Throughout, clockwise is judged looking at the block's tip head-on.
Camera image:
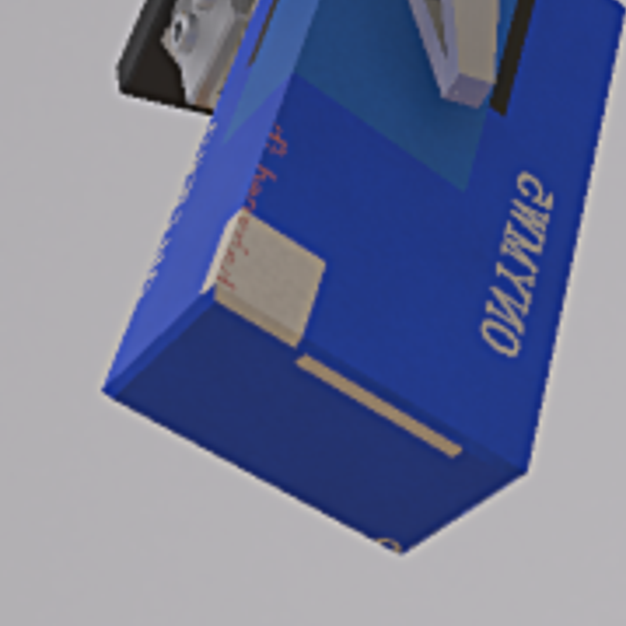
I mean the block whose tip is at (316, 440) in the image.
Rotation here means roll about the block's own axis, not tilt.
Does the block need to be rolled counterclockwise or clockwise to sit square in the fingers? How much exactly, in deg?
9.9° counterclockwise

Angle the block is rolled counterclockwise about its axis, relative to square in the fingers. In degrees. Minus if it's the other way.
-9.9
